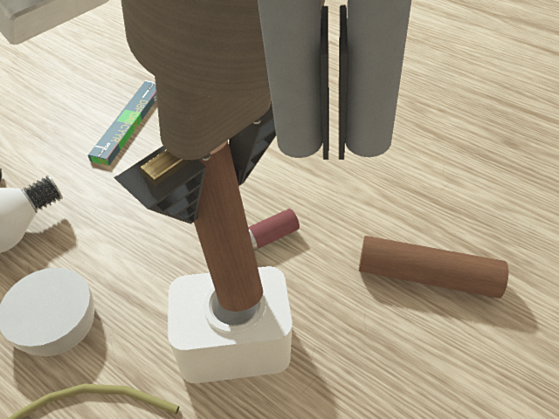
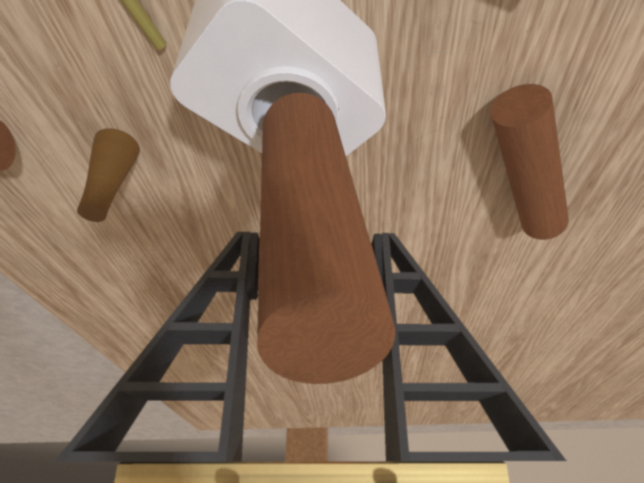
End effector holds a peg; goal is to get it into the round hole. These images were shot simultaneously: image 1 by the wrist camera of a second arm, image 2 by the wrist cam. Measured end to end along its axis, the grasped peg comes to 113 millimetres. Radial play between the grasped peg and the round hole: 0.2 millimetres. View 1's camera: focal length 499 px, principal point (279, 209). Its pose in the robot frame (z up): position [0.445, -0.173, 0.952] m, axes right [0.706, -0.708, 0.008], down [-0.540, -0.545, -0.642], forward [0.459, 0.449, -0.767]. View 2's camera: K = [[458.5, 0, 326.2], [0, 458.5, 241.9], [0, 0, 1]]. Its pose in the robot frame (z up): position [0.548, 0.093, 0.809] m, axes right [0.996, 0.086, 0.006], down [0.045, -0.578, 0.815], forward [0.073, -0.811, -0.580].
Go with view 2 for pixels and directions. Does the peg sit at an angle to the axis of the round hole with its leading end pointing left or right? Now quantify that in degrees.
4° left
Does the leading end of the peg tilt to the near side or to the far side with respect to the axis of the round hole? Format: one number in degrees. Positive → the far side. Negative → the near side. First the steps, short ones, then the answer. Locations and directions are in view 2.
If it were straight, the peg would be seen about 41° from end-on
It's seen about 24° from end-on
Its back end leans 41 - 24 = 17° to the near side, so its leading end points to the far side
So: 17
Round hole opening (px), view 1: (234, 302)
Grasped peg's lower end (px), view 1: (240, 294)
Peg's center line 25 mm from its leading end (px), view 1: (233, 266)
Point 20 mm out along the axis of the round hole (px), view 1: (232, 287)
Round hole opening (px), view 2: (288, 116)
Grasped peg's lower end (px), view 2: (299, 129)
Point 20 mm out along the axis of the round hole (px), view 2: (286, 149)
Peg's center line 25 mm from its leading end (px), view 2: (303, 157)
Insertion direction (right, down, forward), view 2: [-0.01, -0.81, 0.58]
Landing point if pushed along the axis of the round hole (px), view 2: (300, 119)
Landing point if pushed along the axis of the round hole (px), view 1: (241, 299)
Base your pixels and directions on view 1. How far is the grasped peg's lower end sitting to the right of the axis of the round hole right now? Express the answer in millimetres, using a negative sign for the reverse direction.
4.6
